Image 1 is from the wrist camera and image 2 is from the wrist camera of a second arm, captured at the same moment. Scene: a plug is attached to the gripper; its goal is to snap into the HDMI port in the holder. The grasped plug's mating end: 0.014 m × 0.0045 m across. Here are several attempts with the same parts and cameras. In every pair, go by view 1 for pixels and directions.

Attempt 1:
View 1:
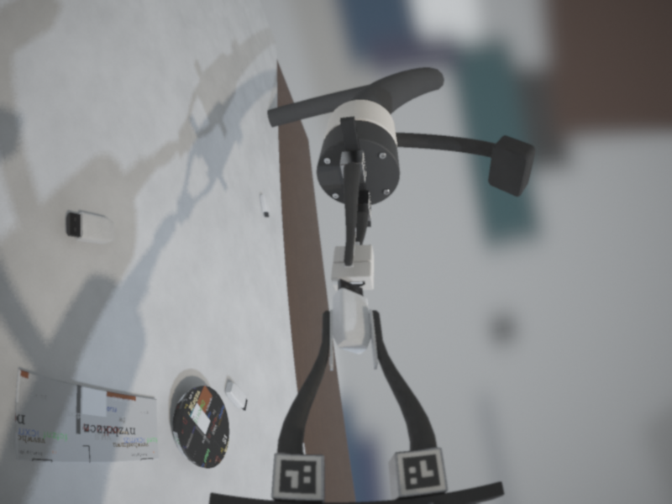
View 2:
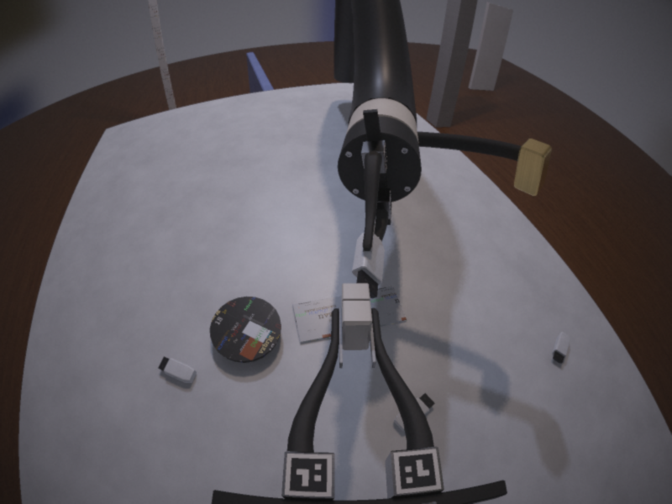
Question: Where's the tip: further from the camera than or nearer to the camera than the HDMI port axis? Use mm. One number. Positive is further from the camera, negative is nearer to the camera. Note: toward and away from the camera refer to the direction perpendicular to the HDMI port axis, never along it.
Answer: -5.6
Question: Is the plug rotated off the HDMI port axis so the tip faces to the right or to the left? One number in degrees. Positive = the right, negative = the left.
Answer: -6
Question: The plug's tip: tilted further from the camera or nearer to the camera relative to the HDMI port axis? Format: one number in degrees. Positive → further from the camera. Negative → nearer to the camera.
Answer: 10
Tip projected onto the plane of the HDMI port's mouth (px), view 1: [349, 277]

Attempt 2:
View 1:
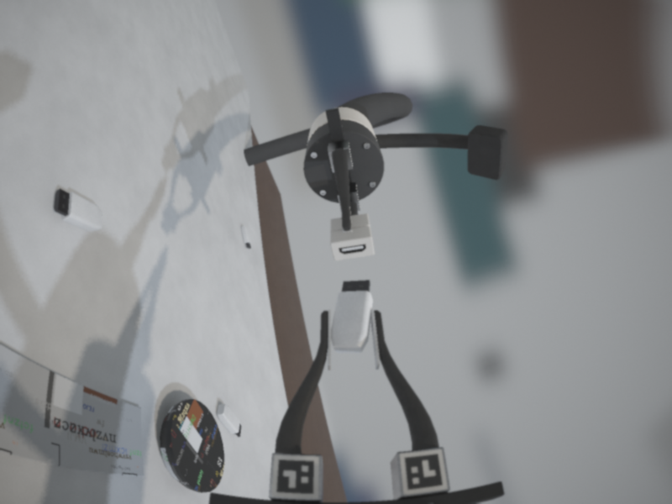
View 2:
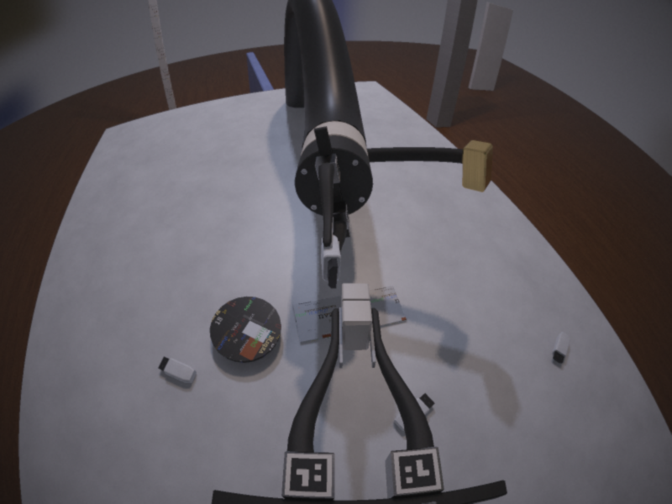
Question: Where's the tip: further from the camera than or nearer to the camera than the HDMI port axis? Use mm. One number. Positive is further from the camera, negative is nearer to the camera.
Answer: 10.6
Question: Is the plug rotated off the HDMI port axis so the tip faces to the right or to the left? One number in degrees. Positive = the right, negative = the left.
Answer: 10
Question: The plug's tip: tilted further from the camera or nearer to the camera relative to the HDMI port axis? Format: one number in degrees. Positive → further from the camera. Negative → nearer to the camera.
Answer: -5
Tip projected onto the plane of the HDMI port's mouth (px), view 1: [355, 264]

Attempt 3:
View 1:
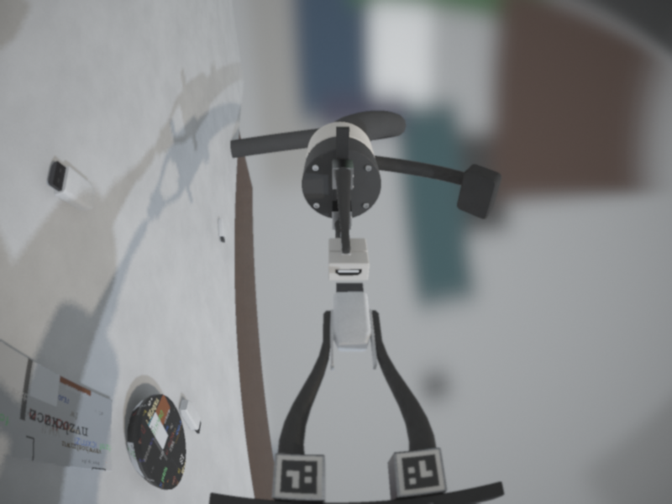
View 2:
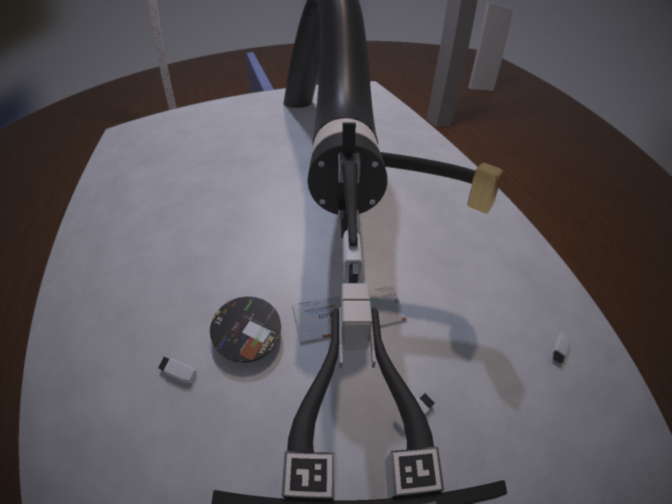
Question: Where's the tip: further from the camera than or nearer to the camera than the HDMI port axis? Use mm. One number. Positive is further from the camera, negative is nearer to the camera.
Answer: 0.0
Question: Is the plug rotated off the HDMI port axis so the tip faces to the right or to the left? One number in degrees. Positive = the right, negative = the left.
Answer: 0
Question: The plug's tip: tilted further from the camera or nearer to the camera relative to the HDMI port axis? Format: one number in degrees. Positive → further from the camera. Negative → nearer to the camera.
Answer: 0
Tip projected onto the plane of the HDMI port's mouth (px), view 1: [348, 272]

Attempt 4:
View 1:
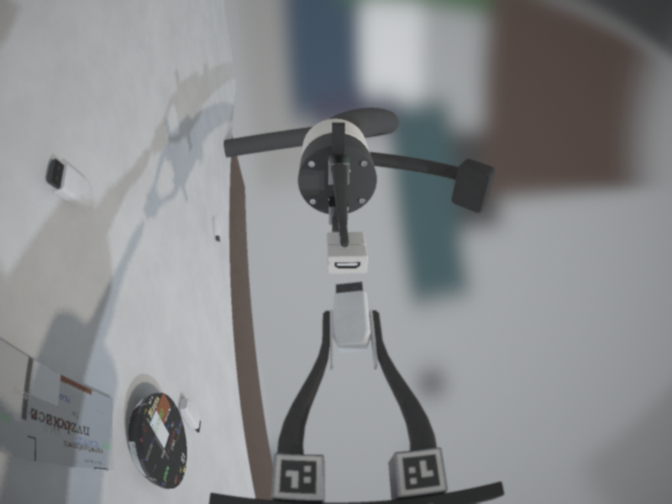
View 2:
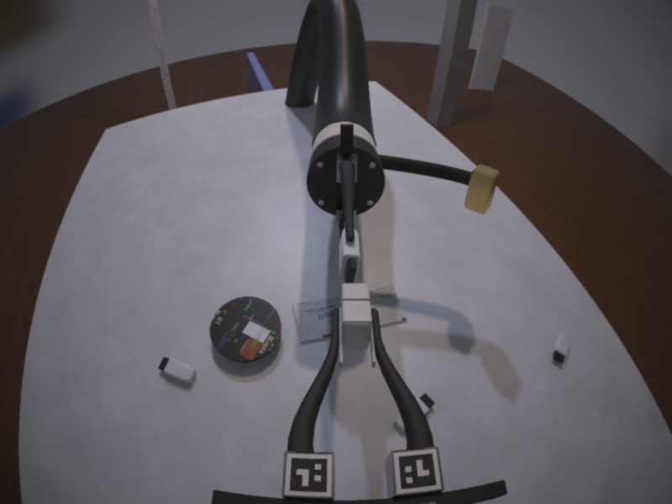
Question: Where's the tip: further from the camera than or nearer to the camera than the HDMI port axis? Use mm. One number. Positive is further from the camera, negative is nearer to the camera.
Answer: 1.6
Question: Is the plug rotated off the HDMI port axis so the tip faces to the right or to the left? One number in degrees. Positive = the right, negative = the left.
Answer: 1
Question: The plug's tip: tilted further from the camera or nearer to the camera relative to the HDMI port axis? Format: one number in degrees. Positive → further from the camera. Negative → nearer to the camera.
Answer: 0
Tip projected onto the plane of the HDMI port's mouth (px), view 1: [347, 267]

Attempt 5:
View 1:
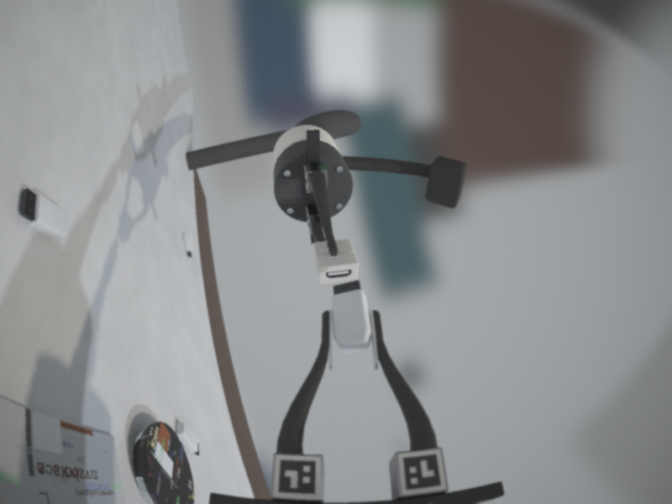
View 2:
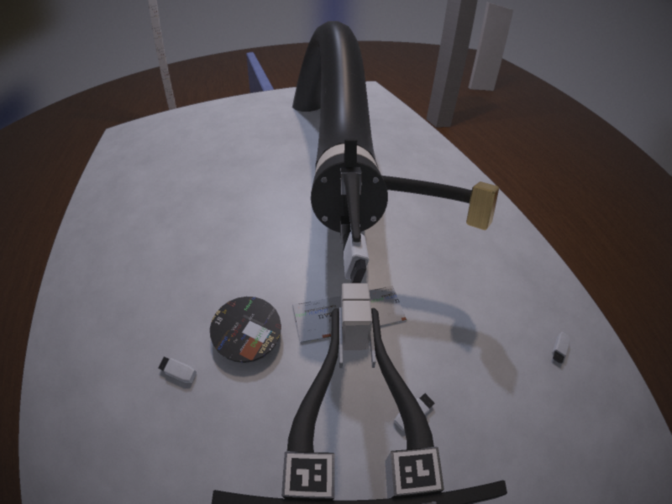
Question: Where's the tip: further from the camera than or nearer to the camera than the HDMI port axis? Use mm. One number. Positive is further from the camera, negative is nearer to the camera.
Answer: -1.8
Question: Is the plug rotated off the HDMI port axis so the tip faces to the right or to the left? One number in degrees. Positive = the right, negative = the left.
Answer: 7
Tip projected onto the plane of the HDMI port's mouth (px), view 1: [342, 270]
